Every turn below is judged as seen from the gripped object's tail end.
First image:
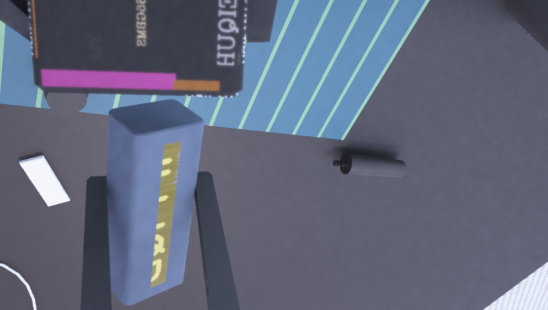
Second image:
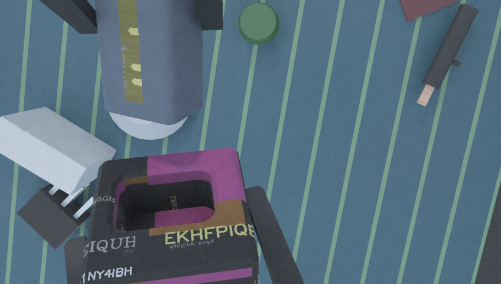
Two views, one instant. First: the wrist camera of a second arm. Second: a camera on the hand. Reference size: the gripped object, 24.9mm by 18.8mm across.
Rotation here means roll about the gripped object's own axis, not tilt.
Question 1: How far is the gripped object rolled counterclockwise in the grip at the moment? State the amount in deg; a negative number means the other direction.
-26

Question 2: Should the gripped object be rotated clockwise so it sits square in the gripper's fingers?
No
